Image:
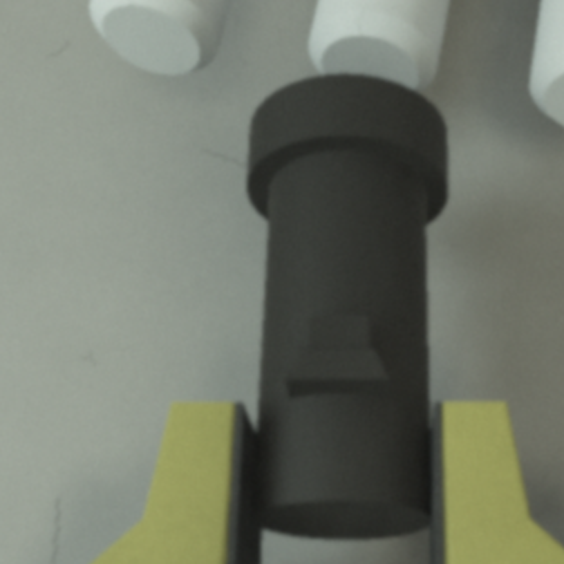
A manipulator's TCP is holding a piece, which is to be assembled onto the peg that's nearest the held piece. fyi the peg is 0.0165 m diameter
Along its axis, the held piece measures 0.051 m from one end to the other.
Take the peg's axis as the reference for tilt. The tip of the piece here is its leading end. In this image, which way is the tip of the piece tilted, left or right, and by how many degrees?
Left, 9 degrees

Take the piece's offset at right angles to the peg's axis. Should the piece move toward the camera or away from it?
toward

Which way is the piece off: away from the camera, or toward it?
away

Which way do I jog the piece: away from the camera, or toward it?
toward

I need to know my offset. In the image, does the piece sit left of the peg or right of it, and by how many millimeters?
Left of it, 0.9 mm
